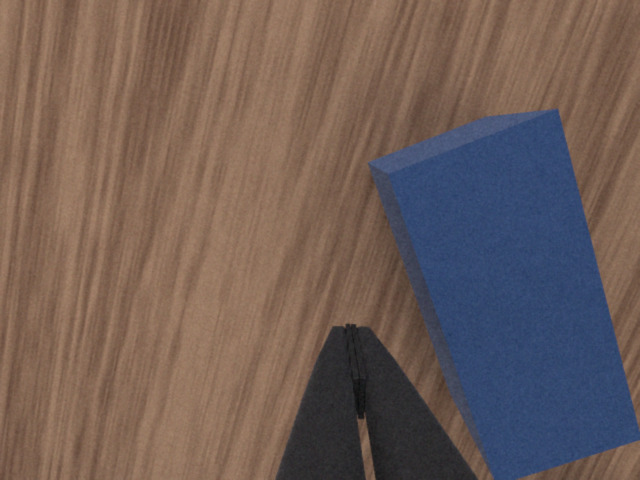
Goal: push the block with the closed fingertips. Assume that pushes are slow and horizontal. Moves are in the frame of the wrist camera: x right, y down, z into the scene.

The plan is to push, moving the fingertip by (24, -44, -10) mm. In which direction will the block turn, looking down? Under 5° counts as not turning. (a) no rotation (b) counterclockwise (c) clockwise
c

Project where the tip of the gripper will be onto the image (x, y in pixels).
(443, 179)

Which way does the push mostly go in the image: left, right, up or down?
up

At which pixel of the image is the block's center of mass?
(490, 286)

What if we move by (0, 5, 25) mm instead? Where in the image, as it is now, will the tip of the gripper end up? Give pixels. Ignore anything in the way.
(343, 339)

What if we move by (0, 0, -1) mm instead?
(350, 342)
